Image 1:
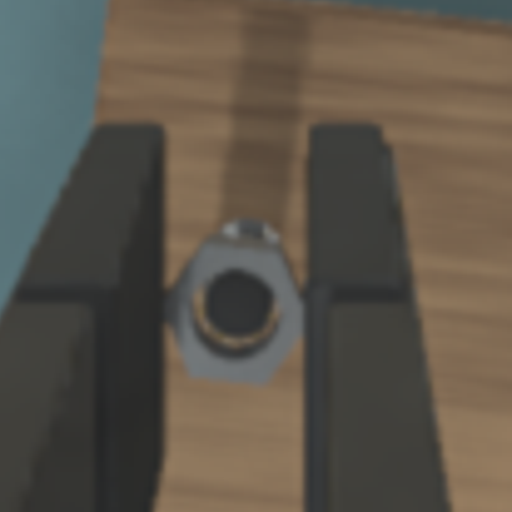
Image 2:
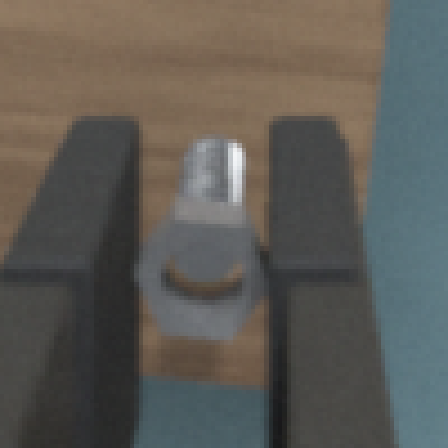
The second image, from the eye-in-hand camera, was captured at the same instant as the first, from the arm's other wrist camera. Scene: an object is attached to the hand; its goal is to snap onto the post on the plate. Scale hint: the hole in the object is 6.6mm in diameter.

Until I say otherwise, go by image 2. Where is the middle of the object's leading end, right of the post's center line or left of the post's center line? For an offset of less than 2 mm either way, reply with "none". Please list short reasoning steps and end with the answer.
Leading end at (205, 255), post at (205, 251)
Gap along the axis ≈ 0.2 mm
Pushed straight on, it lands at (205, 255)
Its miss has a component of 0.5 px right
Scale that way ≈ 12.03 px/mm
Offset = 0.5 / 12.03 = 0.0 mm
Answer: none
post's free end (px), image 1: (238, 303)
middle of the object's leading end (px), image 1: (237, 300)
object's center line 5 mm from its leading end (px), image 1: (235, 314)
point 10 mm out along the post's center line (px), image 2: (200, 301)
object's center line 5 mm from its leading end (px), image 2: (202, 280)
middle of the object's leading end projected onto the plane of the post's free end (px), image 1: (237, 299)
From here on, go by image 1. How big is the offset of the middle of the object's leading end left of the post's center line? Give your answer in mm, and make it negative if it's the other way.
0.0
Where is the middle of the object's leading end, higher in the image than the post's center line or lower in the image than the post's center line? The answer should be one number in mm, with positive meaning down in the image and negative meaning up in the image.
-0.3
